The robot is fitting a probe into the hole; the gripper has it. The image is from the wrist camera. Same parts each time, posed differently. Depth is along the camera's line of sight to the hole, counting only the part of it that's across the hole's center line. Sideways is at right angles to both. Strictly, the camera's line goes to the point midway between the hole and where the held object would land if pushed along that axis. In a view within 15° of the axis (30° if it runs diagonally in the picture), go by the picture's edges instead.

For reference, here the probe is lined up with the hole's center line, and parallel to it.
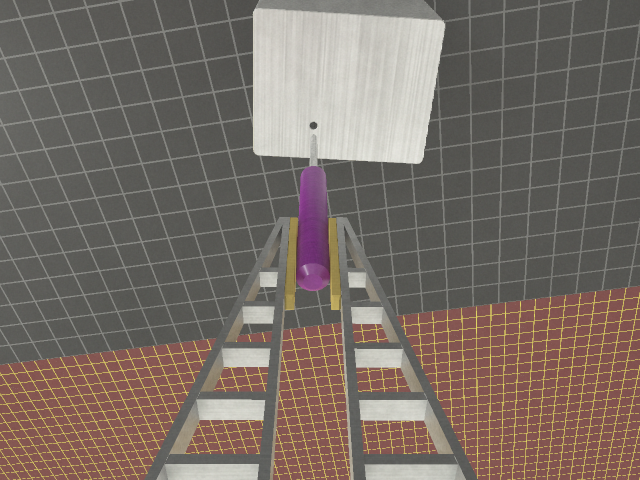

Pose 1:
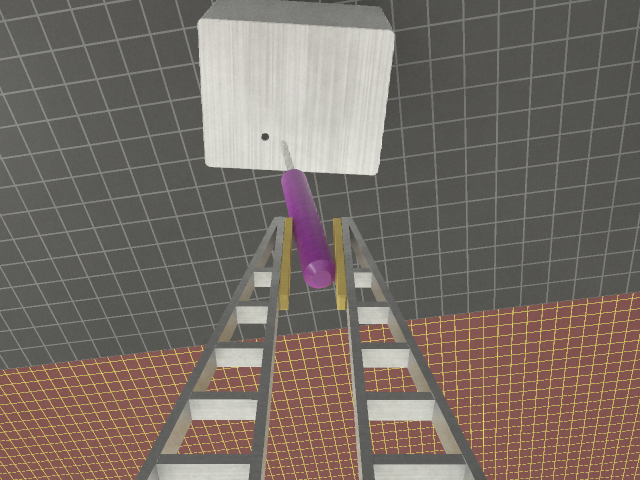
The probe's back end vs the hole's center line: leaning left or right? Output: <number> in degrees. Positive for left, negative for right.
-8

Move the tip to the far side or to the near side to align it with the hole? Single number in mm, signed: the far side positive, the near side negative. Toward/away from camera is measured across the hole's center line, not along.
2

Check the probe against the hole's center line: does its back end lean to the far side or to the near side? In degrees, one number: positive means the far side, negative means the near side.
-4

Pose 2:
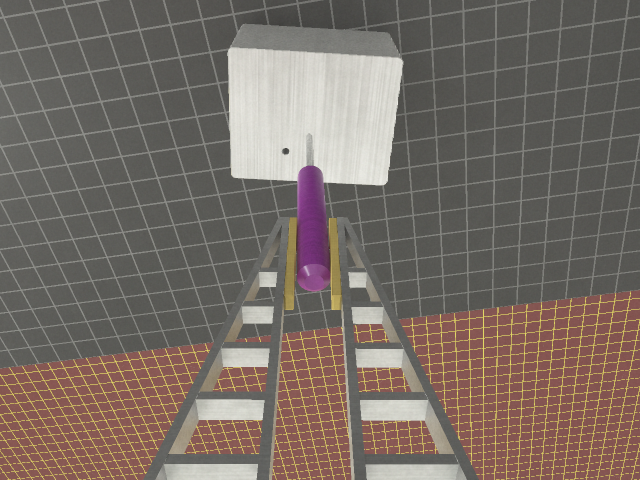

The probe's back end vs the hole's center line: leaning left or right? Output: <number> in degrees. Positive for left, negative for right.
-1

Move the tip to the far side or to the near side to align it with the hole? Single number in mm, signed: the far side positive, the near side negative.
20

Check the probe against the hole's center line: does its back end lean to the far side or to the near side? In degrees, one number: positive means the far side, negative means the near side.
0

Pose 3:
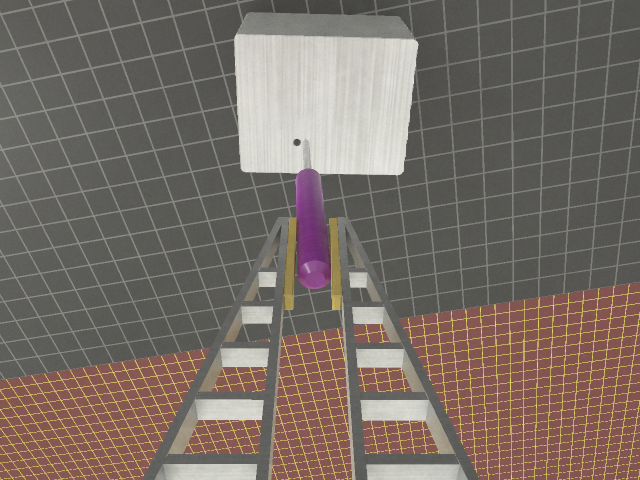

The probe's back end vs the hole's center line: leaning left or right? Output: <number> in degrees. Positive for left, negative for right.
-2

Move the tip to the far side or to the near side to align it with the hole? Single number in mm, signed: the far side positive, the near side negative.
8

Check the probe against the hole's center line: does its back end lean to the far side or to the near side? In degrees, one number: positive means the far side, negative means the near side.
-1

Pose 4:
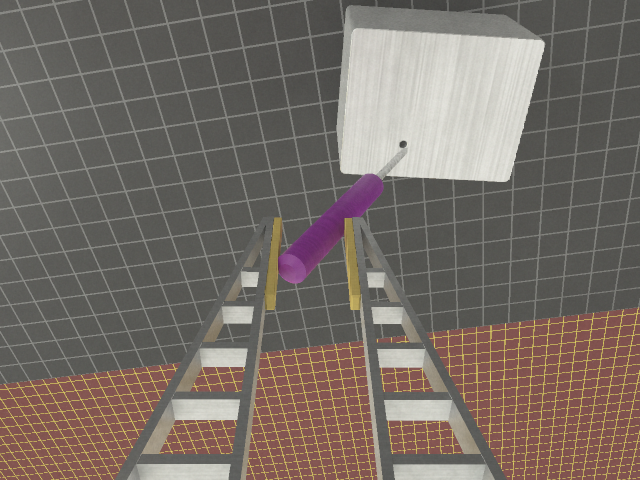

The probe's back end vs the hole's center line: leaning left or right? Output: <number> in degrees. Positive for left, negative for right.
23

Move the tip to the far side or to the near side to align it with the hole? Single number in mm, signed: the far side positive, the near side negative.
3

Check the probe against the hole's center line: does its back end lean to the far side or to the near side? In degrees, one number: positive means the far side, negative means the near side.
-13

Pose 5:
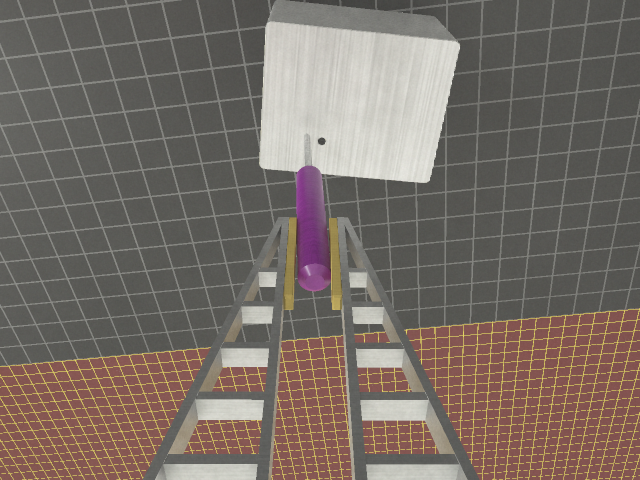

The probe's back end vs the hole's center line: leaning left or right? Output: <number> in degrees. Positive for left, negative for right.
-2

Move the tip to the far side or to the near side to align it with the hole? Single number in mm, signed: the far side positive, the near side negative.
5

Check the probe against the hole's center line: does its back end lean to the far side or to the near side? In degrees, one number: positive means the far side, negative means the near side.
0

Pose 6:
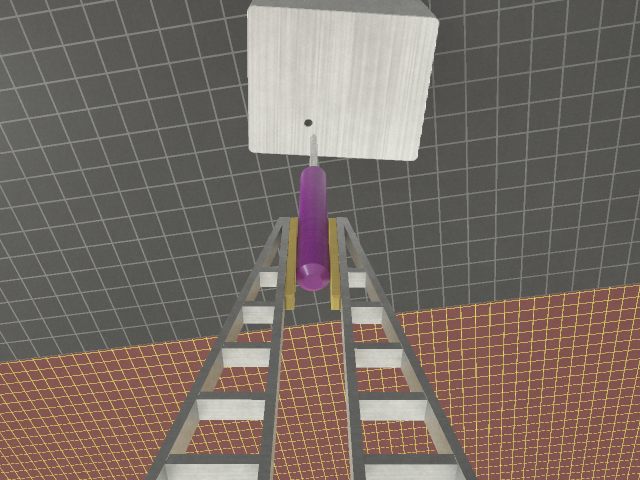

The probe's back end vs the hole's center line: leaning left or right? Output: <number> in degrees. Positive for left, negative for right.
0

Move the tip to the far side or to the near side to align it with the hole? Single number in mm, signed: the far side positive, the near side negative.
-1

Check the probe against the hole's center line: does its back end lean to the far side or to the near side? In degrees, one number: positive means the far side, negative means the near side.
0

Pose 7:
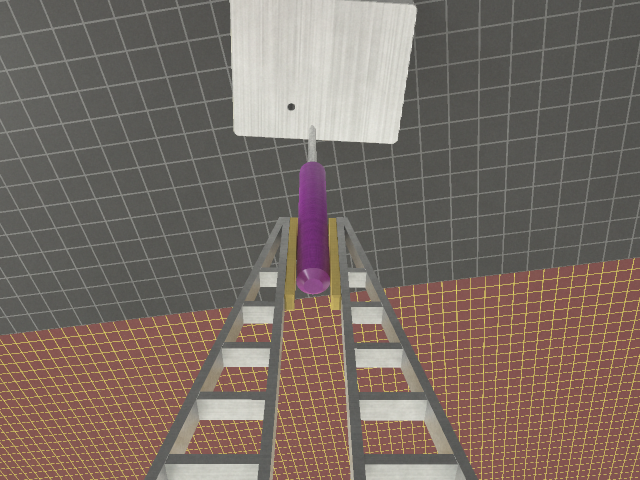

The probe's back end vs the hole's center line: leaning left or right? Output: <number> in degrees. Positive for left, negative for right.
0

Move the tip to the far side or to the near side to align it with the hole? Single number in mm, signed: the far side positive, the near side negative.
2

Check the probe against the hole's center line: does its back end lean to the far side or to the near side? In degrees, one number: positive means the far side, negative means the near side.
0
